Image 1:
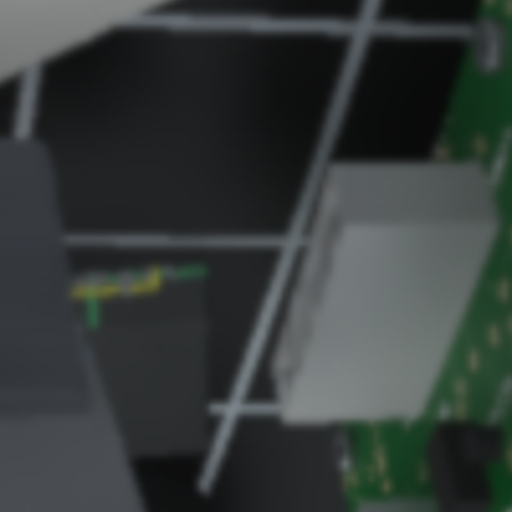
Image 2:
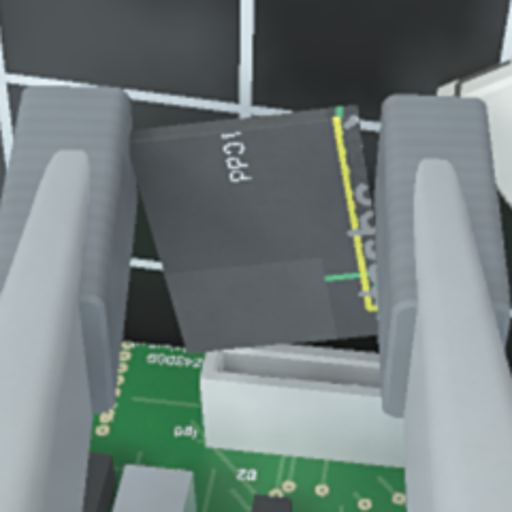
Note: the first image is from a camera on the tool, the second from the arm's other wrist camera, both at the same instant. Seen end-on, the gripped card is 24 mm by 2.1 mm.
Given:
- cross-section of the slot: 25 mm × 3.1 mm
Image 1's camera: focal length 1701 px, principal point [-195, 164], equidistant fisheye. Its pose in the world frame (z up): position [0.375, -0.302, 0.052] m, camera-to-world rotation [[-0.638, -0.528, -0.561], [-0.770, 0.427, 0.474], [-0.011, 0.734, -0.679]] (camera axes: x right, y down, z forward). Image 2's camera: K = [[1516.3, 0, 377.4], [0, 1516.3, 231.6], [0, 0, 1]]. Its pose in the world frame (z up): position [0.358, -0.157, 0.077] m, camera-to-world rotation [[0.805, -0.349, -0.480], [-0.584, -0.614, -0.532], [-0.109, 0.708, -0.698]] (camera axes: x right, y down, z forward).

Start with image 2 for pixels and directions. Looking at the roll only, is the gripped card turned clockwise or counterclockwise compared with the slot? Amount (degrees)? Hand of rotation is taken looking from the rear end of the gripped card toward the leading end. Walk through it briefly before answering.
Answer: Across its leading end, its midline runs from [188, 348] to [392, 327]
Matched to the slot, that would run from [190, 338] to [391, 338]
So it's rolled about 8° counterclockwise
Answer: Counterclockwise, 8°

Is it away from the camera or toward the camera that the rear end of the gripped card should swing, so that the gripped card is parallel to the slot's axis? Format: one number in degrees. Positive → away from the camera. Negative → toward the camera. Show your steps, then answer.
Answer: Leading end at [290, 338]
30 mm back along its center line: [244, 138]
If it were straight, that would be at [286, 148]
The difference has a component of 13.1 px away from the camera
At about 6.54 px/mm, that's 13.1 / 6.54 = 2.0 mm
Its rear end leans asin(2.0 / 30) = 4° that way, so its leading end points toward the camera
Answer: -4

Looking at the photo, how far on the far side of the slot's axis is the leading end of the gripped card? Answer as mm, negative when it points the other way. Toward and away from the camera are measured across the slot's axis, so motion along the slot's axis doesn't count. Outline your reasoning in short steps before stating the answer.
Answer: Image 2: leading end at [290, 338], slot at [320, 369]
Image 1: leading end at [208, 354], slot at [306, 301]
Let g be the gap along the axis, d the offset away from image 2's camera, and s the offset to the right in image 2
s ≈ -3.6 mm
In image 2 it looks 3.6 mm out along the axis: 0.63 g + 0.77 d + 0.01 s = 3.6
In image 1 it looks 8.8 mm out along the axis: 0.97 g + 0.18 d - 0.18 s = 8.8
Solving: g = 8.9 mm, d = -2.5 mm
Answer: -2.5

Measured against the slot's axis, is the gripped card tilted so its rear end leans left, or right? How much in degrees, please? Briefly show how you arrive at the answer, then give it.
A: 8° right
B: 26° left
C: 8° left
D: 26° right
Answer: Leading end at [290, 338]
30 mm back along its center line: [244, 138]
If it were straight, that would be at [286, 148]
The difference has a component of 41.7 px left
At about 9.72 px/mm, that's 41.7 / 9.72 = 4.3 mm
Its rear end leans asin(4.3 / 30) = 8° that way, so its leading end points right
Answer: C

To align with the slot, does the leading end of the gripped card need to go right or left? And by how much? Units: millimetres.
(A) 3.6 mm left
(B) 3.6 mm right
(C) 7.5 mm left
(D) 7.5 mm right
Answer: B

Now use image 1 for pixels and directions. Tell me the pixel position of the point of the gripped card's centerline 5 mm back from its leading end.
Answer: [152, 358]

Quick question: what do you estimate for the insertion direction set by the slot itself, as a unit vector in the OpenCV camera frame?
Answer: [1.00, -0.02, -0.03]

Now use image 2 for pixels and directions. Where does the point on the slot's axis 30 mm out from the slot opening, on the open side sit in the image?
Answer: [320, 193]

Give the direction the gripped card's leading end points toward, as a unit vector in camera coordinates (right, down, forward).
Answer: [0.12, 0.74, 0.67]

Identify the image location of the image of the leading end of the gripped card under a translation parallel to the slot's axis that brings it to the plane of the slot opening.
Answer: [291, 386]

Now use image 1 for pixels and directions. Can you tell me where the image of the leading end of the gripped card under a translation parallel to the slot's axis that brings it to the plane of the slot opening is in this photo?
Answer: [305, 350]
